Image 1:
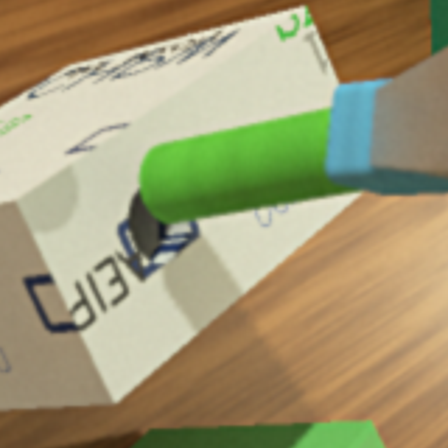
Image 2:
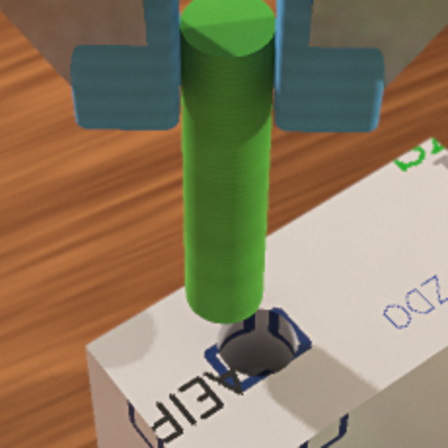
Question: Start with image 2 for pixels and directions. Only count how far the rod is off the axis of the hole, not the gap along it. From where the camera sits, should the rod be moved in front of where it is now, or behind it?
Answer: in front
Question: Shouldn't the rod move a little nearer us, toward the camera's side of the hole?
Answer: Yes
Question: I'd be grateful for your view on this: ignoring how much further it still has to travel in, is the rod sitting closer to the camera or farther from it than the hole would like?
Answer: farther
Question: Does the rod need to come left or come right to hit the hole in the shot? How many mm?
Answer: Right, 3.2 mm
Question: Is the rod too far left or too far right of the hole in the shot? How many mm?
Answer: Left, 3.2 mm
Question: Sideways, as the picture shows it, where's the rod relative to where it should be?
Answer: Too far left
